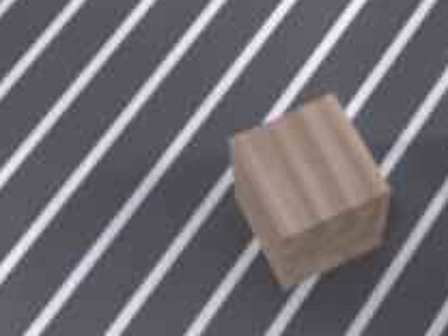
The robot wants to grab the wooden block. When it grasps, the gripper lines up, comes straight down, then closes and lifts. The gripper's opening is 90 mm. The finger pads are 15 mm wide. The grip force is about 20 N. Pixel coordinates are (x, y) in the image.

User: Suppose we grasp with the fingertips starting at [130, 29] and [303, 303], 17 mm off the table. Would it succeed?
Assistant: No.
